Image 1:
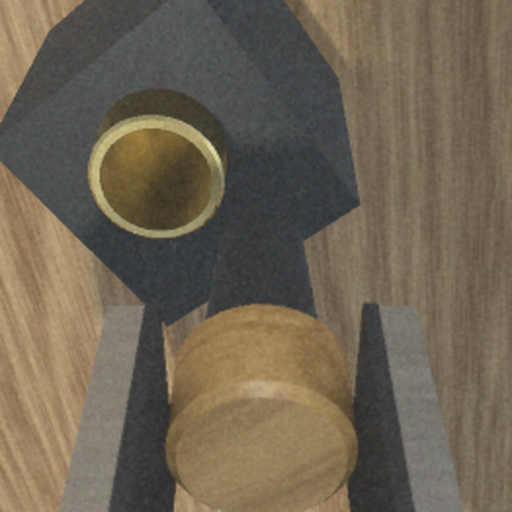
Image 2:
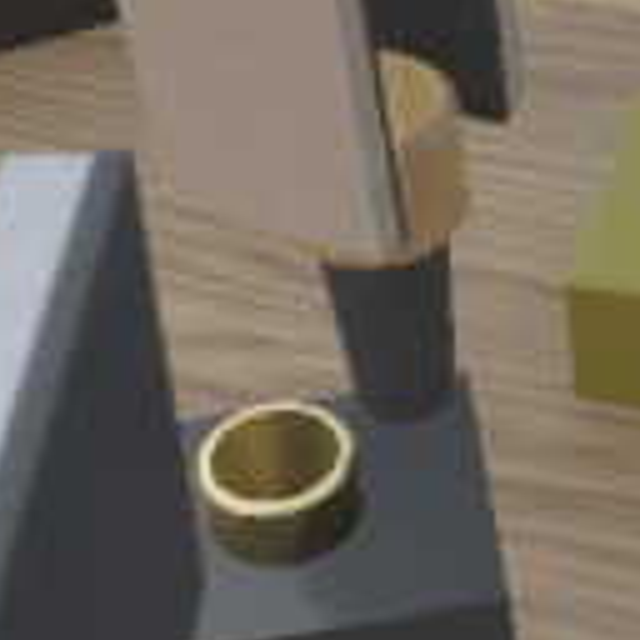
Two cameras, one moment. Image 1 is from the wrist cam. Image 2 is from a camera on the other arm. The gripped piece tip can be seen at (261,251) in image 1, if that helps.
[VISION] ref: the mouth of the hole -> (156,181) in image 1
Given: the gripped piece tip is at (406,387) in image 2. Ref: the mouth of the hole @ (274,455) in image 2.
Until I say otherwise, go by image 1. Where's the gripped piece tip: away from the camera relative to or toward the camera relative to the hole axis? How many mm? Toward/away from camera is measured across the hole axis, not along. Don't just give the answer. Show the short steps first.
Image 1: tip at (261,251), hole at (156,181)
Image 2: tip at (406,387), hole at (274,455)
Let g be the gap along the axis, d the offset away from image 1's camera, and s the offset to the right in image 1
s ≈ 12.9 mm
In image 1 it looks 5.3 mm out along the axis: 0.47 g + 0.87 d - 0.11 s = 5.3
In image 2 it looks 3.6 mm out along the axis: 0.72 g - 0.52 d + 0.46 s = 3.6
Solving: g = 1.7 mm, d = 6.8 mm
Answer: away, 6.8 mm

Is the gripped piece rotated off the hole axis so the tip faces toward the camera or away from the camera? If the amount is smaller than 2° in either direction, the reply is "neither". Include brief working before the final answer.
If it were straight, the gripped piece would be seen about 32° from end-on
It's seen about 32° from end-on
Its tail end leans 32 - 32 = 0°
Answer: neither
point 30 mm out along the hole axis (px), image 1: (125,340)
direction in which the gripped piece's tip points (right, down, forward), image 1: [0.00, -0.65, 0.76]
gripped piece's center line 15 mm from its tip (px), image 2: (388,274)
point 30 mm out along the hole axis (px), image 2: (220,218)
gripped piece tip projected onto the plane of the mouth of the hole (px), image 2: (408,400)
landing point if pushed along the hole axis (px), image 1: (261,243)
